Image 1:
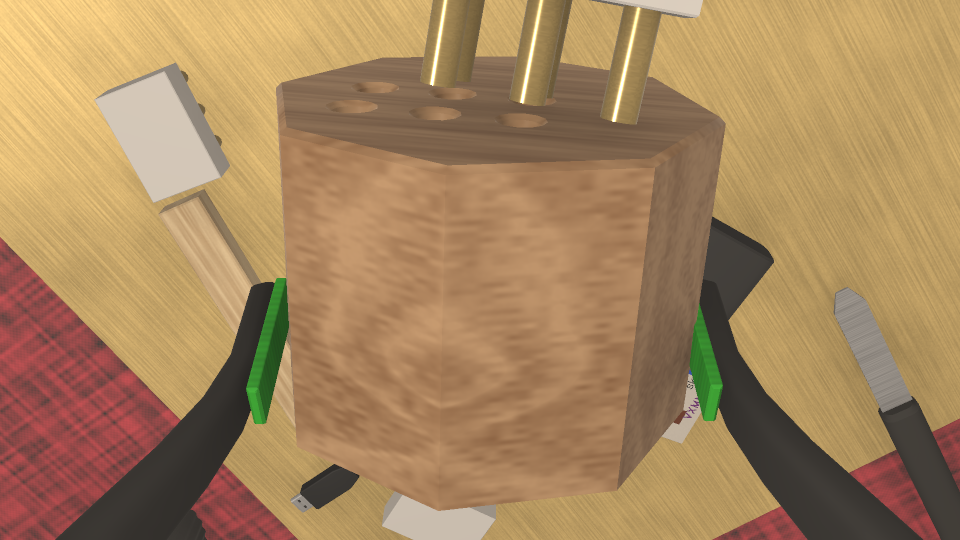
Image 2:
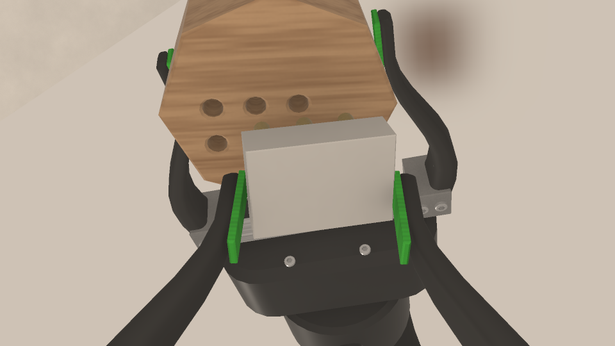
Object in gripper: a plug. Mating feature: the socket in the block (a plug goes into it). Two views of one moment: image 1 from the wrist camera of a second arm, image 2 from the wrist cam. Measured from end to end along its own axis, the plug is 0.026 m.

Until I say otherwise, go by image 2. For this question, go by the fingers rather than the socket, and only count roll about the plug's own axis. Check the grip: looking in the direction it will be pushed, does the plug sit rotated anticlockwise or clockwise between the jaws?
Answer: It sits rotated anticlockwise between the jaws.
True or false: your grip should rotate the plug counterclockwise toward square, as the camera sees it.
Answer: False
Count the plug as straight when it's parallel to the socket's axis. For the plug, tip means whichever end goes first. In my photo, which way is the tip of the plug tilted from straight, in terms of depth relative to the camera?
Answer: Away from the camera
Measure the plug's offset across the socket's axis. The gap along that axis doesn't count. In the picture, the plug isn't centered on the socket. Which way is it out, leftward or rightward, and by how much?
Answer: Rightward, 13 mm
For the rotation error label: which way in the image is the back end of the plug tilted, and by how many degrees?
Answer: Right, 7°
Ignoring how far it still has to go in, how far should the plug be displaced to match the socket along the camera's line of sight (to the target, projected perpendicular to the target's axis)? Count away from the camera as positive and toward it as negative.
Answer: -5 mm
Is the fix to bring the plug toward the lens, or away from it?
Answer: Toward the lens, 5 mm.
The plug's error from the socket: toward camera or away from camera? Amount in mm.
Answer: Away from camera, 5 mm.
